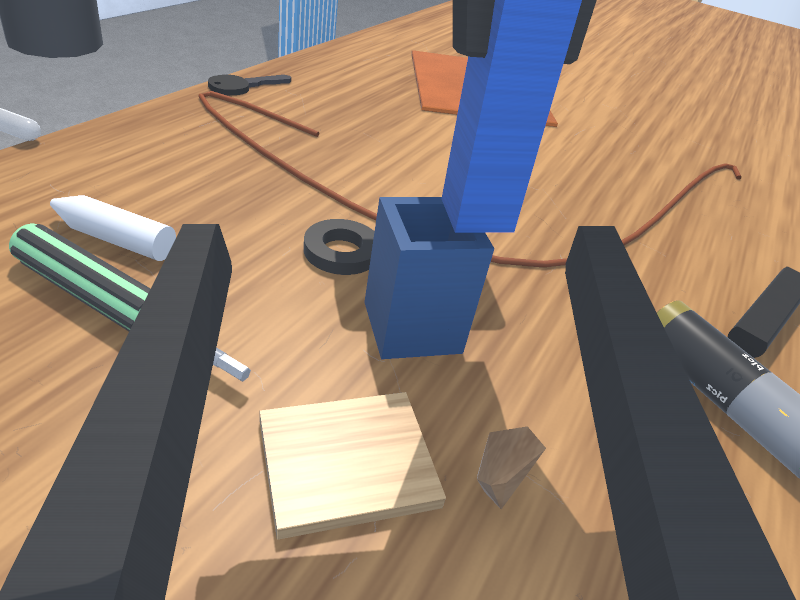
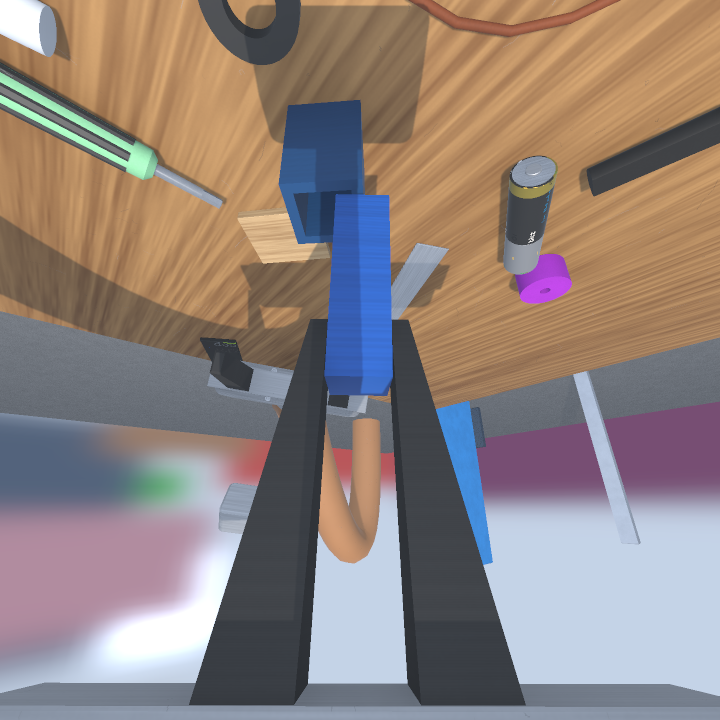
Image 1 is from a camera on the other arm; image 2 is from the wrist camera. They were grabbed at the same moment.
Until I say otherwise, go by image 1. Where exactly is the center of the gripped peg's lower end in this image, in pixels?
(476, 215)
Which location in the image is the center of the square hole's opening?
(435, 221)
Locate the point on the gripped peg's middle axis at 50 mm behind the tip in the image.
(512, 66)
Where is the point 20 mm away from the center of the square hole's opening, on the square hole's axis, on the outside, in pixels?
(446, 167)
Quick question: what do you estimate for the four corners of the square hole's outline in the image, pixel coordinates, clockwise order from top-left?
(394, 203), (456, 203), (477, 240), (411, 241)
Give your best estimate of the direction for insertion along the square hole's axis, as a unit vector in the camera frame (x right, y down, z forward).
[-0.15, 0.76, 0.63]
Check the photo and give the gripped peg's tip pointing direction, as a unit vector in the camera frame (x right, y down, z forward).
[-0.12, 0.75, 0.65]
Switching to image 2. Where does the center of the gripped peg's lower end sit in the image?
(362, 215)
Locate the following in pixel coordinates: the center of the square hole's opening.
(326, 215)
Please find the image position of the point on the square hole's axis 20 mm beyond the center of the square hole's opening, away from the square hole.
(325, 253)
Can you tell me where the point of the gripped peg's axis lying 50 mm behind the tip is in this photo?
(359, 324)
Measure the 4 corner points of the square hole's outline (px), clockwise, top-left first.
(293, 193), (351, 189), (355, 233), (305, 236)
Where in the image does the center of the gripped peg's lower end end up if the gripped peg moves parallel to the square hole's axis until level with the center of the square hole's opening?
(362, 211)
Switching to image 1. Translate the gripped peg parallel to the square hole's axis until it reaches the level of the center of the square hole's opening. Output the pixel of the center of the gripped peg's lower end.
(475, 220)
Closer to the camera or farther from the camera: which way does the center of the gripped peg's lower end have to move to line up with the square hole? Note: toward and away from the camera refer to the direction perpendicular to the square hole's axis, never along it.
closer
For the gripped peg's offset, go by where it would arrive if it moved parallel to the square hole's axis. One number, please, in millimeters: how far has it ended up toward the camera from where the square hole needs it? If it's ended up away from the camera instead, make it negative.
-6.7 mm
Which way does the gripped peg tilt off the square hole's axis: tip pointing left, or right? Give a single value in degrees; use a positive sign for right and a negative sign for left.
1.3
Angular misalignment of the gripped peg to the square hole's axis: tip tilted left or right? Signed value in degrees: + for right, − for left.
1.3
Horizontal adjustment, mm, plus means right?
-13.1 mm
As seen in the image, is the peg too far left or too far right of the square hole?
Too far right
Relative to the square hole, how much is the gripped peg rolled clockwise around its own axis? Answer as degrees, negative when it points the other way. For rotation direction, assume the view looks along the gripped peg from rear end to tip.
3.9
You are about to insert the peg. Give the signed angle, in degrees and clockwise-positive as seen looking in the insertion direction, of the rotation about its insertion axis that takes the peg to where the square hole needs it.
-3.9°
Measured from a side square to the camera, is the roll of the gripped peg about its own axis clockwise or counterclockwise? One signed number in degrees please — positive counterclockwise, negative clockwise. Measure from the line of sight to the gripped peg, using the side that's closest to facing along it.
22.3
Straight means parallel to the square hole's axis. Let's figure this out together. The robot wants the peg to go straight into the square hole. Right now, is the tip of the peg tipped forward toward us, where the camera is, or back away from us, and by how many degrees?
Back away from us, 1.6 degrees.
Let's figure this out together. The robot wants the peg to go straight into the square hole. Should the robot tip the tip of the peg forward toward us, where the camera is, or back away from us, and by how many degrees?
Forward toward us, 1.6 degrees.
